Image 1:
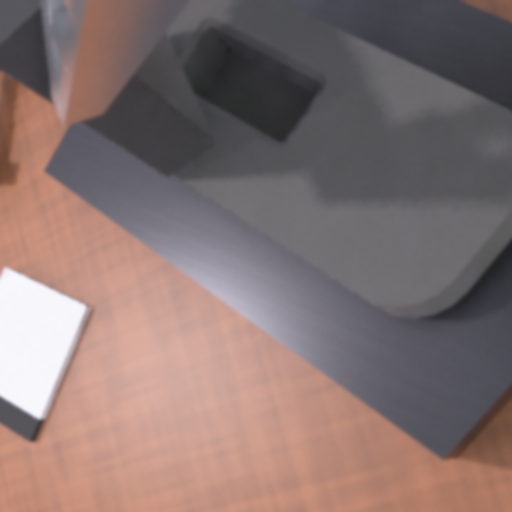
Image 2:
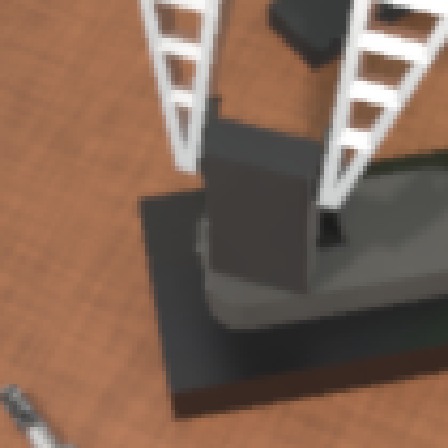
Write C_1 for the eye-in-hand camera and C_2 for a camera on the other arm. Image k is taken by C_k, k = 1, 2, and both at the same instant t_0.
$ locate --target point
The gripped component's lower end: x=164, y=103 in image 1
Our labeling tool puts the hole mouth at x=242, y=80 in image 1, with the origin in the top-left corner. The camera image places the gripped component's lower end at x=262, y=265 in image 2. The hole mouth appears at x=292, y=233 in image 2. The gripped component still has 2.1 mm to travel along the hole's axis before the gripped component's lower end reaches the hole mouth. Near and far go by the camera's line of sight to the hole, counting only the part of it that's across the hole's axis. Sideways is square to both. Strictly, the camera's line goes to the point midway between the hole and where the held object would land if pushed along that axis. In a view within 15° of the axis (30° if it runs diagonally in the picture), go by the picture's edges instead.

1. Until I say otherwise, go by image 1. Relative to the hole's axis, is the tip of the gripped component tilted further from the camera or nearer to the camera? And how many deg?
0 deg

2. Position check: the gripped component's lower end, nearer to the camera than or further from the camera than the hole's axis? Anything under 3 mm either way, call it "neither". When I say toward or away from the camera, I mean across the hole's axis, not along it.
further

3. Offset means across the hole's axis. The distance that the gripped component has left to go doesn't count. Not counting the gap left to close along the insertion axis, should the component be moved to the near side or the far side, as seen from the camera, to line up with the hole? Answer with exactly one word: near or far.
near

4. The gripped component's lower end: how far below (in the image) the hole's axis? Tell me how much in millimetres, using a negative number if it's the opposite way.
10

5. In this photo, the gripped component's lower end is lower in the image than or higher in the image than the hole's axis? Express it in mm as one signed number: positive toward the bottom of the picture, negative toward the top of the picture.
10

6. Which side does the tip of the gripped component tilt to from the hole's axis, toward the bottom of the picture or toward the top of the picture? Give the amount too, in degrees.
0 deg

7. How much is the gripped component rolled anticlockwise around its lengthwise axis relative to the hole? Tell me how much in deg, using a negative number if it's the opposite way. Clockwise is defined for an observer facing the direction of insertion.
-28

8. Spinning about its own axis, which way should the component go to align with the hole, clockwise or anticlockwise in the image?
It should go anticlockwise.
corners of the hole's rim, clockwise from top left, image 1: x=206, y=21, x=322, y=81, x=280, y=142, x=171, y=79
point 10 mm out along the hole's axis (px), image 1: x=216, y=53
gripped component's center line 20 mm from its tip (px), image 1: x=100, y=50
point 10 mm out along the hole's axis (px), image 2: x=293, y=209
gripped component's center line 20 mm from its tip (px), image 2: x=261, y=218
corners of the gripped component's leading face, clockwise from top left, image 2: x=222, y=236, x=316, y=261, x=304, y=296, x=209, y=270
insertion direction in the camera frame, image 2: [0.02, 0.54, 0.84]
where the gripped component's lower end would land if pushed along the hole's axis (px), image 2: x=263, y=270
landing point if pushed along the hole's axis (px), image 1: x=170, y=108
